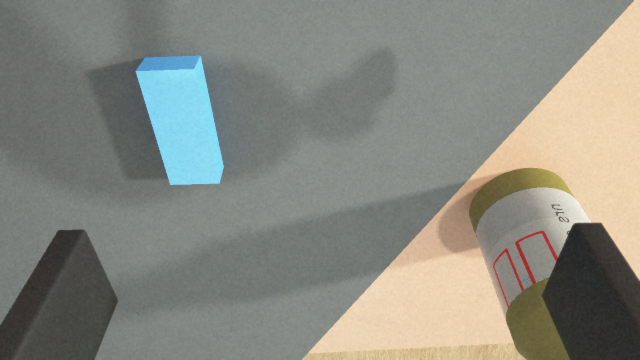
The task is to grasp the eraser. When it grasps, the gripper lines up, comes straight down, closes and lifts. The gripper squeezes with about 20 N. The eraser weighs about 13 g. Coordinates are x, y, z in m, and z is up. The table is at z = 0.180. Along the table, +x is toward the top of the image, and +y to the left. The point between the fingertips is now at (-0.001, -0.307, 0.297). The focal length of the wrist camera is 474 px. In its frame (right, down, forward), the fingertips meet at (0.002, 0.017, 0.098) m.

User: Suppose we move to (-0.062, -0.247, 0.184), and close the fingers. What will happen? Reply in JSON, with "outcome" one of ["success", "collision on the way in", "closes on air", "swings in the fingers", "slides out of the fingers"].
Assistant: {"outcome": "success"}
